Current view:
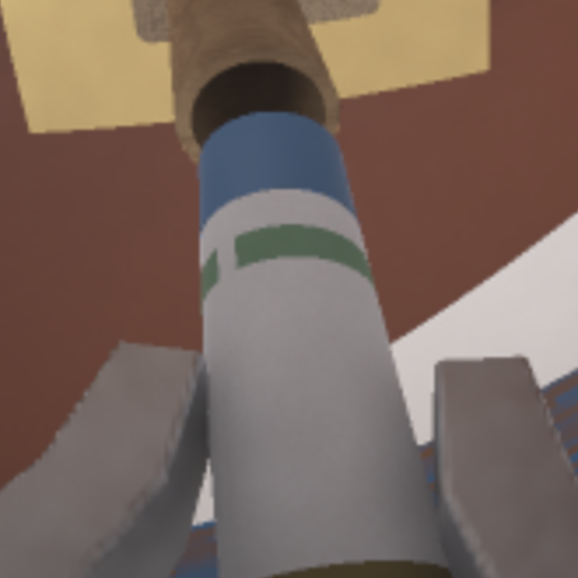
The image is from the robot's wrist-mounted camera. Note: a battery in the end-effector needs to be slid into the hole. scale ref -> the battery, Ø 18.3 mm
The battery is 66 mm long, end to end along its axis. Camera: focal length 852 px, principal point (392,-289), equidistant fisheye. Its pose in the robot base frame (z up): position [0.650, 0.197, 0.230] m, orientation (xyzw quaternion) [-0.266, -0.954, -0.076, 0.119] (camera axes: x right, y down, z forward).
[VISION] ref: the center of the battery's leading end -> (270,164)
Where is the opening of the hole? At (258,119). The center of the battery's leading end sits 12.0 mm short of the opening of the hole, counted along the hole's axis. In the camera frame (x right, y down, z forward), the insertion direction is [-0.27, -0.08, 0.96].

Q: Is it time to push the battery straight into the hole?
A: Not yet. Tilt the battery's rear end 5 degrees right and 5 degrees towards the camera, pivoting on its tip. Then push it straight in.
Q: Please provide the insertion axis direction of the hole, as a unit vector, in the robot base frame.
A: [0.00, 0.00, -1.00]
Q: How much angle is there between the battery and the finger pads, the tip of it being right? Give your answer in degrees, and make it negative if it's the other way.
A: -11
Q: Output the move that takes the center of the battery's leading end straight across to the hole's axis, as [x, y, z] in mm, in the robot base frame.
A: [0.1, 0.3, 0.0]
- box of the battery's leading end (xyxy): [199, 109, 342, 213]
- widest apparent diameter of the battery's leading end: 143 px
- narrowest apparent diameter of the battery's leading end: 104 px
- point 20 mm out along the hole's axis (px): (281,202)
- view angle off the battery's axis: 41 degrees
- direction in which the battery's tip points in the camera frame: [-0.19, -0.19, 0.96]
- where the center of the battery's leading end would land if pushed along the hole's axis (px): (258,117)
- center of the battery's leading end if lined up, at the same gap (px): (271,166)
